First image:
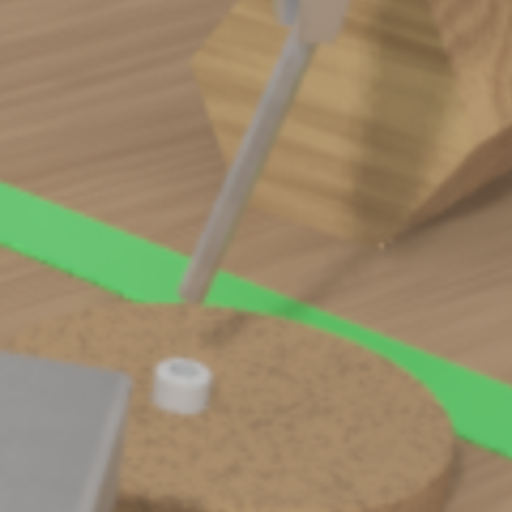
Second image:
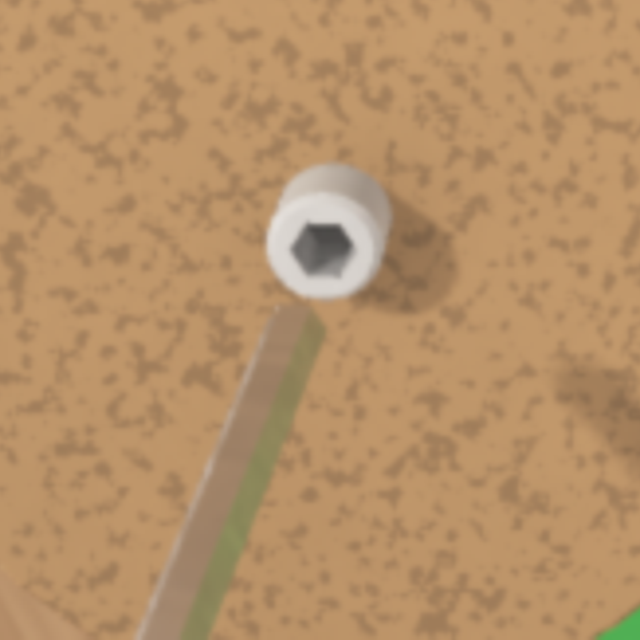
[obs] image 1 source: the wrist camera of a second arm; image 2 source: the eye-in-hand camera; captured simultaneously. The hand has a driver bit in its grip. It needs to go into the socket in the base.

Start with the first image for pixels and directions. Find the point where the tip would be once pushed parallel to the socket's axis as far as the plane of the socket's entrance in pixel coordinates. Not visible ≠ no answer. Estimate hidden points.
(179, 369)
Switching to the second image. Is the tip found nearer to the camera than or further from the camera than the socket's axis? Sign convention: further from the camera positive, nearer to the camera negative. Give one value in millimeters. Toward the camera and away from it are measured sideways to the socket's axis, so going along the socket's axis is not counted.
-0.5
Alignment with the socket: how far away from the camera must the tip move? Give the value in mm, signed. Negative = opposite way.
0.5
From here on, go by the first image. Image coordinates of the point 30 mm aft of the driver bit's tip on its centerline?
(297, 54)
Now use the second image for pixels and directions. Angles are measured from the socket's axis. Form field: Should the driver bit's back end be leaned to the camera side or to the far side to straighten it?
The back end should be leaned 14° to the camera side.
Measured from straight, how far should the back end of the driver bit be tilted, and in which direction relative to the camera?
14°, toward the camera
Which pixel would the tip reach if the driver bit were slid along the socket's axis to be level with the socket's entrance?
(325, 241)
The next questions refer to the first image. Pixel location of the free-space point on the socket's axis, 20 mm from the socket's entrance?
(208, 201)
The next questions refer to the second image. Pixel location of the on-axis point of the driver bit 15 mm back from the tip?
(205, 555)
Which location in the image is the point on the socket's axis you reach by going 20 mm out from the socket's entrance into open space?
(254, 462)
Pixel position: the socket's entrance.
(323, 250)
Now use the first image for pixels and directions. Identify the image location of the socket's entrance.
(184, 369)
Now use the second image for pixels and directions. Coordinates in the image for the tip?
(298, 323)
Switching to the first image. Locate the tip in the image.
(189, 299)
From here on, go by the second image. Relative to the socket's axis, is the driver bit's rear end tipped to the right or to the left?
Left
